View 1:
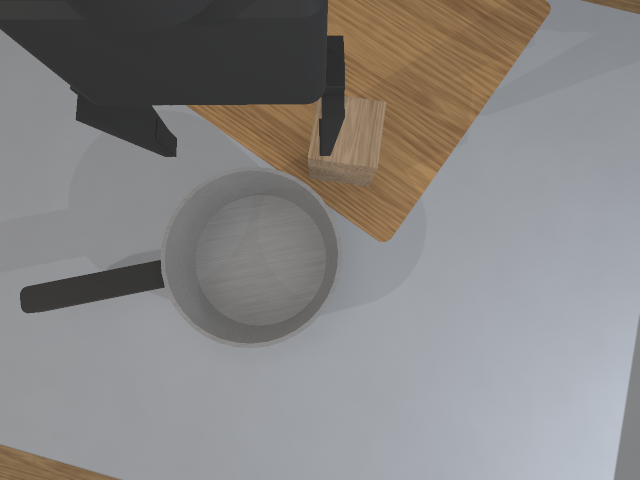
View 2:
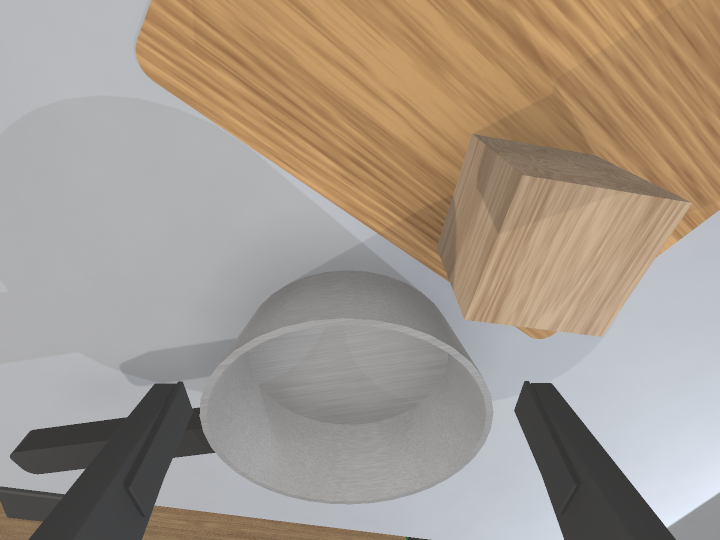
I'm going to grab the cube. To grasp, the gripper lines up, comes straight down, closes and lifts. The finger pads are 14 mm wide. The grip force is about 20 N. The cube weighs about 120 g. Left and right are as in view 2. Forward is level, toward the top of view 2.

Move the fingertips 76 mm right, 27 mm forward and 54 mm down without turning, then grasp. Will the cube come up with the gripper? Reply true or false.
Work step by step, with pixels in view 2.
Open fingertips: (414, 238) and (670, 239)
Their height above the table: 37 mm
Way in: clear.
The fingers overlap it by 21 mm from their tips.
Width at the pads: 60 mm
Once gripped, the pads press on it about 10° from head-on.
Weight: about 120 g
Center of mass: (534, 230), 1 mm horizontally from the middle of where it's gripped
The pads can hold that.
Answer: true

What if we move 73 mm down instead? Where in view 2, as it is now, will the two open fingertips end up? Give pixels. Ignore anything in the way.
(246, 271) and (462, 272)

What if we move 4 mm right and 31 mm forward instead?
(174, 317) and (558, 318)
